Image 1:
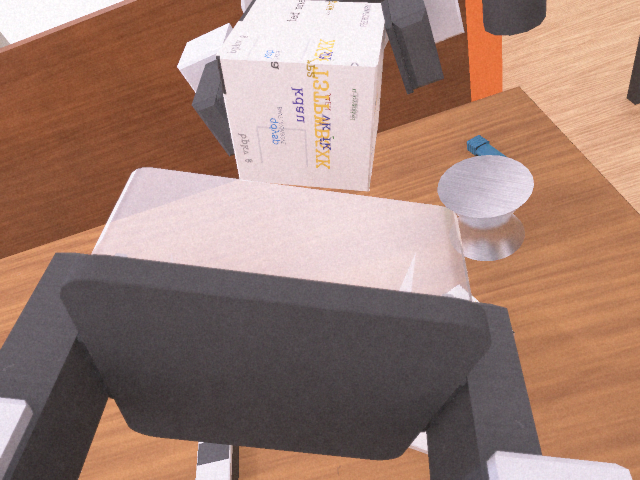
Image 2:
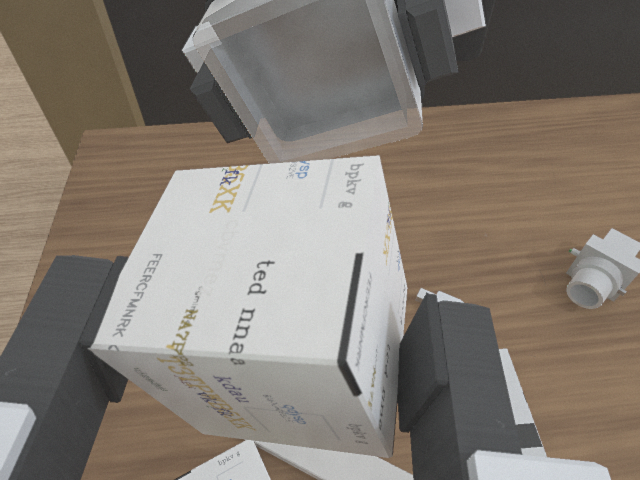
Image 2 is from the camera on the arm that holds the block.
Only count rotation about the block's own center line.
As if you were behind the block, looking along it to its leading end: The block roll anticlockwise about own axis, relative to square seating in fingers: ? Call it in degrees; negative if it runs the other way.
22
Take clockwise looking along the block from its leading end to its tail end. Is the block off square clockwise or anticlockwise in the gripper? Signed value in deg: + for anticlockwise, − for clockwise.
-22
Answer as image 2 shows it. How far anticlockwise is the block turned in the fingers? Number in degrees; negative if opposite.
22
